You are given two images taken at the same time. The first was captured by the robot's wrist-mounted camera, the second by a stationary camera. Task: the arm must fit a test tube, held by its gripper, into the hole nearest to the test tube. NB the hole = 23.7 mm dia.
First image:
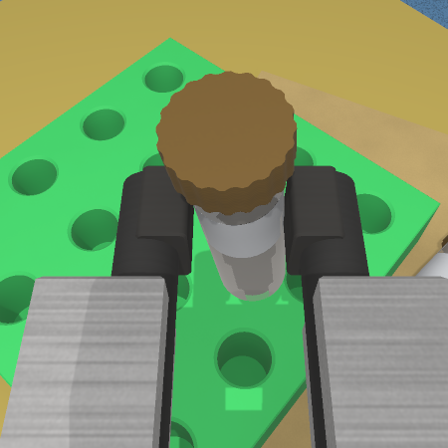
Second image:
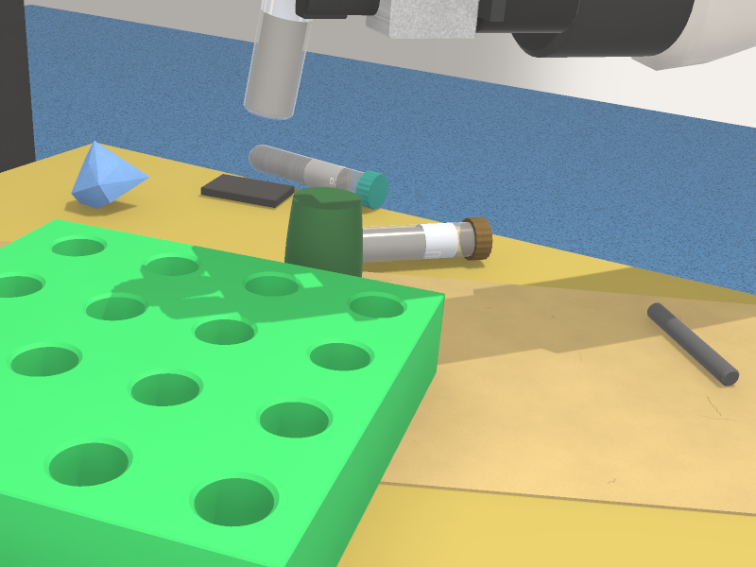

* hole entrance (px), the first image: [244, 357]
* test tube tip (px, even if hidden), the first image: [252, 269]
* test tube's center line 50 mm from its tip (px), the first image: [239, 202]
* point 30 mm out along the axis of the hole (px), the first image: [246, 333]
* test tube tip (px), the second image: [268, 111]
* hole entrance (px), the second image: [271, 283]
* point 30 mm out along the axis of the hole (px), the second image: [274, 220]
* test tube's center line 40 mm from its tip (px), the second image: [286, 15]
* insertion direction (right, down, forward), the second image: [-0.08, 0.91, 0.41]
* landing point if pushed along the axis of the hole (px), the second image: [263, 284]
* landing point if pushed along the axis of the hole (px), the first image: [245, 348]
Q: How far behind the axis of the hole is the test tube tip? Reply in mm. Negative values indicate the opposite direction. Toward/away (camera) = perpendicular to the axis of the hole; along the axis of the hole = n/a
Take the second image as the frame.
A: -0.7
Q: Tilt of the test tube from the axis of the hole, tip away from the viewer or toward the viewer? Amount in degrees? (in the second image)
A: away, 3°
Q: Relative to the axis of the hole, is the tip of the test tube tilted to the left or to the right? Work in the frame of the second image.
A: left
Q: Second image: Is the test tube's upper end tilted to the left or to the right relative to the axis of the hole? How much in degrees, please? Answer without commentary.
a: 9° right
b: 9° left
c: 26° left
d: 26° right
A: a
